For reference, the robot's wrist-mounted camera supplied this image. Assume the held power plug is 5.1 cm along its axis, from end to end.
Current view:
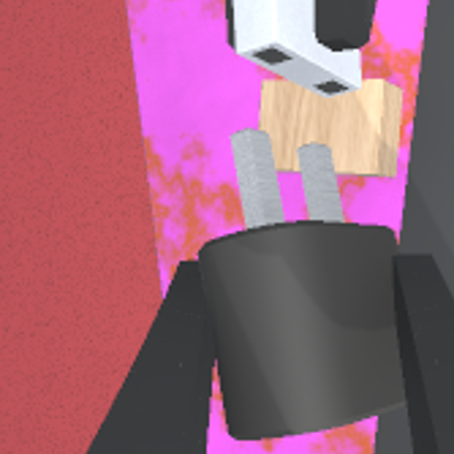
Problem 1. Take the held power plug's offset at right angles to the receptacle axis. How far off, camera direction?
2 mm too close to the camera.

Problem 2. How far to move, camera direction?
2 mm away from the camera.

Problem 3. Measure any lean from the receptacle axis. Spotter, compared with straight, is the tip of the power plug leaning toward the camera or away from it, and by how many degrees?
Toward the camera, 2°

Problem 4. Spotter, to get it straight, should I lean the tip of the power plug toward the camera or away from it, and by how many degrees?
Away from the camera, 2°

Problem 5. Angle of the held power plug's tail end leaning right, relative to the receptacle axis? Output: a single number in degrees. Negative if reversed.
+6

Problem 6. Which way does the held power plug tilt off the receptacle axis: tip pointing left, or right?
Left

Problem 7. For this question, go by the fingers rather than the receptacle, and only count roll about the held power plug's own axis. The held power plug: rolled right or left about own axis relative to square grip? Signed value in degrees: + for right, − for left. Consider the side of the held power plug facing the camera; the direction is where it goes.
-31

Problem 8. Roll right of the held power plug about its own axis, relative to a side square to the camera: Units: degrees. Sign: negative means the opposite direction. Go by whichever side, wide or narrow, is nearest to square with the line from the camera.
-30

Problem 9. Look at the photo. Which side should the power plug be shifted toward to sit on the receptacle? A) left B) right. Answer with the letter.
B

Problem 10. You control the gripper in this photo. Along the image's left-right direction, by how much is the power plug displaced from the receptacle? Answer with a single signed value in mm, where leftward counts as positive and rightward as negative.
+5 mm
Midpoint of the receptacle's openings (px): (303, 72)
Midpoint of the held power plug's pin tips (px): (283, 139)
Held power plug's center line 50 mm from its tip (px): (332, 410)
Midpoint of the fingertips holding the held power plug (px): (304, 272)
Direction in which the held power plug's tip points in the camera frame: [-0.17, -0.98, 0.11]
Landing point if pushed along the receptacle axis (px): (278, 70)
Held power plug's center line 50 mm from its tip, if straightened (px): (300, 414)
